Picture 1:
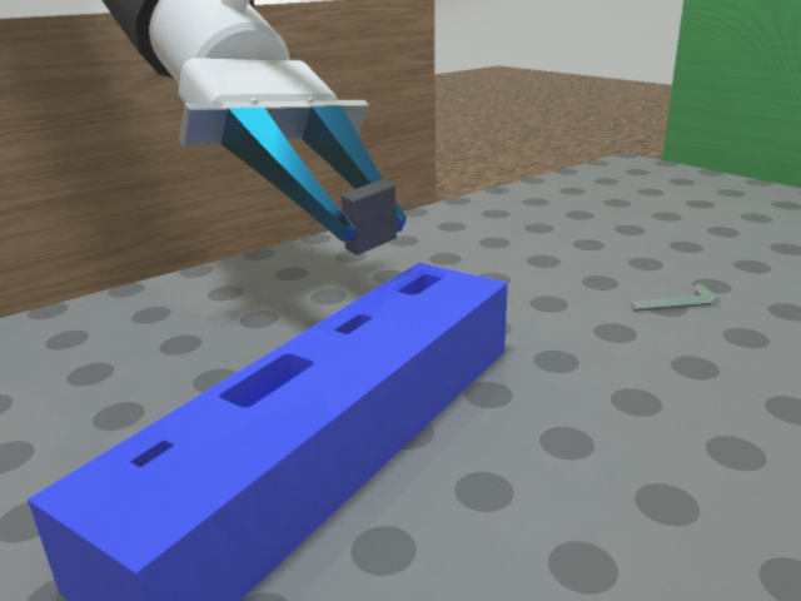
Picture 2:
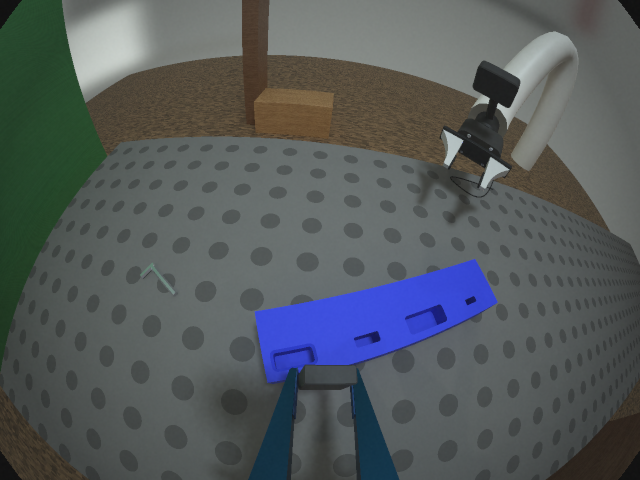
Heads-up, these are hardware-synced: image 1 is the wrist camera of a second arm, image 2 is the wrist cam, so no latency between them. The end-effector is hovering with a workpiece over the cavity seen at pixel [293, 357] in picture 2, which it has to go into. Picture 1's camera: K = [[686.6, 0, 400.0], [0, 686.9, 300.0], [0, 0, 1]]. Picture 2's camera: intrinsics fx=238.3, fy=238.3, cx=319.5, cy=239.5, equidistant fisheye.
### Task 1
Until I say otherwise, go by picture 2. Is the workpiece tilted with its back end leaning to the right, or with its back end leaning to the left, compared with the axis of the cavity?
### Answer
Right
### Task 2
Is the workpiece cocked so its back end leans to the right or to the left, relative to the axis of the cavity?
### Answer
Right
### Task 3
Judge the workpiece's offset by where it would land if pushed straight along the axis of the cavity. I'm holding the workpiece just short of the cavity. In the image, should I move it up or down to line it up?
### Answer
up
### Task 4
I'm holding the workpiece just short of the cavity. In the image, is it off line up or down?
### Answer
down
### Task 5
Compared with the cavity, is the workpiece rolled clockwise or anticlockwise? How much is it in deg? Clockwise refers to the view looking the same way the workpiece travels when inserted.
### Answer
Clockwise, 14.5°
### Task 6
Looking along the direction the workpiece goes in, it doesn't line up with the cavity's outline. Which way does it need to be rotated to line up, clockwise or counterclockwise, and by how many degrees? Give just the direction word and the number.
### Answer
counterclockwise 14.5
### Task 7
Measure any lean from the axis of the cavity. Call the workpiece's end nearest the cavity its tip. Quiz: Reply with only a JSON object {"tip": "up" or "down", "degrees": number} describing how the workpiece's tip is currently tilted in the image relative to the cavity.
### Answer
{"tip": "down", "degrees": 5.5}
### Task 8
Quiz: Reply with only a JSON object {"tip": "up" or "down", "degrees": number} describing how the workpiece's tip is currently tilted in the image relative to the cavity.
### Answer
{"tip": "down", "degrees": 5.5}
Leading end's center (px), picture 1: x=371, y=244
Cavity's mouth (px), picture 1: x=419, y=281
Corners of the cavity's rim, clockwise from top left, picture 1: x=394, y=288, x=424, y=270, x=443, y=274, x=414, y=293
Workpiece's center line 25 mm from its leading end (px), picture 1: x=368, y=196
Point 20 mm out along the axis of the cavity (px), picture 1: x=418, y=243
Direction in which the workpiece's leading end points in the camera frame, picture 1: [0.03, 0.84, 0.54]
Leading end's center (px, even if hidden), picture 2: x=320, y=382
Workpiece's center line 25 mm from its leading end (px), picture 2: x=329, y=375
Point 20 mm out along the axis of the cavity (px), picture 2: x=293, y=353
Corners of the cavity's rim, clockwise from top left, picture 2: x=272, y=353, x=311, y=345, x=315, y=361, x=275, y=369
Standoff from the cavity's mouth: 19.3 mm
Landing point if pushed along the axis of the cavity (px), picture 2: x=317, y=382
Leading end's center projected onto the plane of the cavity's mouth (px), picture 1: x=373, y=280
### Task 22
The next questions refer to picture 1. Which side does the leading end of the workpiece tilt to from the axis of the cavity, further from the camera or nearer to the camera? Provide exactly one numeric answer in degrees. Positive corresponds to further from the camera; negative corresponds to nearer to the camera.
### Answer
7.2
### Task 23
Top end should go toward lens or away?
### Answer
away
